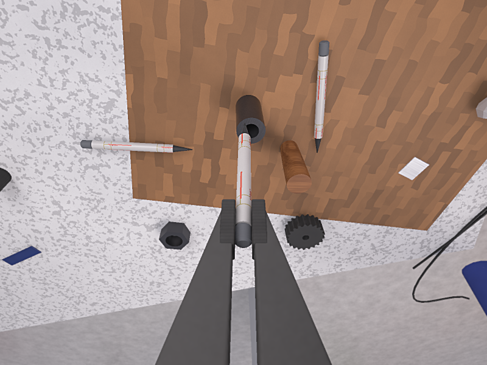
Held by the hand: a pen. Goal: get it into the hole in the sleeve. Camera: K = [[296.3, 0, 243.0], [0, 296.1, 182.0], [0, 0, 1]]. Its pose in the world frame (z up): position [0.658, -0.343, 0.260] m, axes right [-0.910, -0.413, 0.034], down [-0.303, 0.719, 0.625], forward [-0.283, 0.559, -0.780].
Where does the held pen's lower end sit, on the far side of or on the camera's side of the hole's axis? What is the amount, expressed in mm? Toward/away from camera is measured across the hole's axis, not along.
Camera's side, 15.4 mm
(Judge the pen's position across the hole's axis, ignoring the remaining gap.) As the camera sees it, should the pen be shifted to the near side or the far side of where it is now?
the far side
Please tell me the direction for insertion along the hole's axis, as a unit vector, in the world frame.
[0.00, 0.00, -1.00]
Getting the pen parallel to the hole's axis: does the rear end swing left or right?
Right
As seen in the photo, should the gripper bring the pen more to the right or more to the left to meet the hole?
It should bring it more to the right.
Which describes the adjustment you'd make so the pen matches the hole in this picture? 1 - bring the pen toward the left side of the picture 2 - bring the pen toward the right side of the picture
2
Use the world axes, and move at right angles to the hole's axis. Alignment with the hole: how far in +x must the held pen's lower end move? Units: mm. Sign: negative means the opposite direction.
-11.3
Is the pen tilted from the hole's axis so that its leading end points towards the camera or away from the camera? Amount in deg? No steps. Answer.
Towards, 4 degrees
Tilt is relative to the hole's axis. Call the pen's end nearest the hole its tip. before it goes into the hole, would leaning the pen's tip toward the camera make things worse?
yes
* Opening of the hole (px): (250, 131)
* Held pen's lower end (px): (244, 123)
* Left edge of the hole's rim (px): (242, 131)
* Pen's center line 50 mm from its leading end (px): (244, 166)
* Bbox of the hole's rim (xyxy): [242, 123, 259, 138]
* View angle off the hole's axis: 29 degrees
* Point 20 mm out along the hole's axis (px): (252, 144)
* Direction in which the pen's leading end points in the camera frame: [0.01, -0.68, 0.73]
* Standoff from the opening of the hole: 15.3 mm
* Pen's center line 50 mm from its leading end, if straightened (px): (247, 162)
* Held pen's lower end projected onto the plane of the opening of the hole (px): (244, 114)
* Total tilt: 5 degrees
